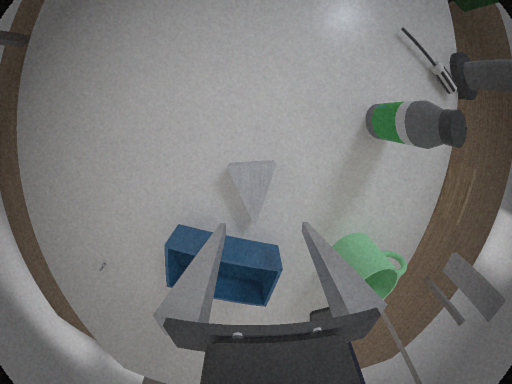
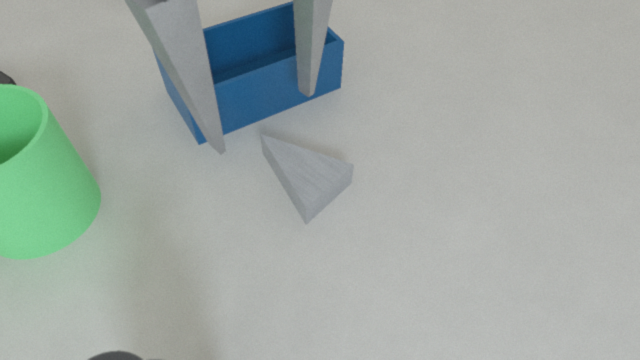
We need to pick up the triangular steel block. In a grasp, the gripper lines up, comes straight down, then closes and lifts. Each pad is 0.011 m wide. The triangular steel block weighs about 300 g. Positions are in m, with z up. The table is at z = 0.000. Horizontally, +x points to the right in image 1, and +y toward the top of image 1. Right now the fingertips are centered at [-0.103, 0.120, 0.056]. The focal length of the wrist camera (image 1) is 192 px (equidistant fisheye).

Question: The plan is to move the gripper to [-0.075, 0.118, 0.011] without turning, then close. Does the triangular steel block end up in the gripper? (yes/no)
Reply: no

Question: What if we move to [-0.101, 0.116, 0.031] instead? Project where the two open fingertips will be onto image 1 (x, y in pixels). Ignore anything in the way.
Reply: [230, 219] and [297, 218]

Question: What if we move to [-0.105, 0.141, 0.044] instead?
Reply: [224, 202] and [299, 201]

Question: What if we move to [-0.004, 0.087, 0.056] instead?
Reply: [323, 252] and [377, 246]
